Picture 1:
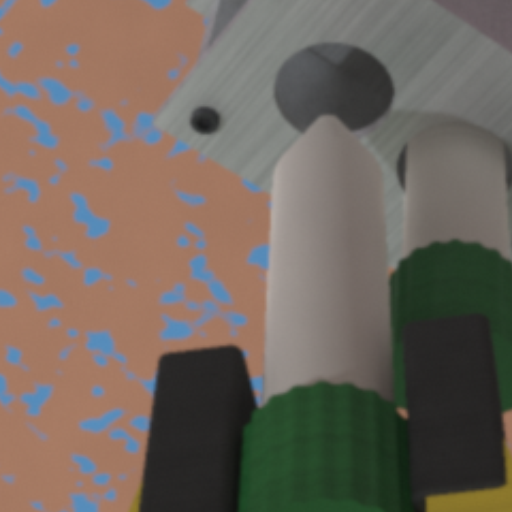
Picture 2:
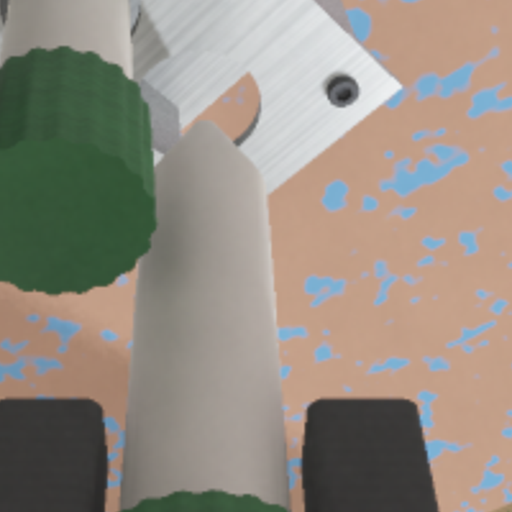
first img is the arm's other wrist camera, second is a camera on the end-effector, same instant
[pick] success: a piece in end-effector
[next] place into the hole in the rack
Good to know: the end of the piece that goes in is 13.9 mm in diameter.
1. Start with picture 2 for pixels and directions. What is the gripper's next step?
Swing the piece's back end 4 degrees to the right, pivoting on its leading end. Then push it straight in.
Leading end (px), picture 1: [328, 125]
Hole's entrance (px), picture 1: [334, 93]
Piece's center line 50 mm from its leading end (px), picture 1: [328, 393]
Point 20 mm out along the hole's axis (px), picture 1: [323, 184]
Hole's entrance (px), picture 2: [197, 108]
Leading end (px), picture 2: [204, 131]
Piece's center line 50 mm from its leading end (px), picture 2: [204, 476]
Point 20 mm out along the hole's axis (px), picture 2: [209, 205]
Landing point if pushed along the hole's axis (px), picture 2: [201, 103]
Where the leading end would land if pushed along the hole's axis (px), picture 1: [331, 98]
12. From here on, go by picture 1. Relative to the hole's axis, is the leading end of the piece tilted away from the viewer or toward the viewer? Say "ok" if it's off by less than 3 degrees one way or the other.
ok
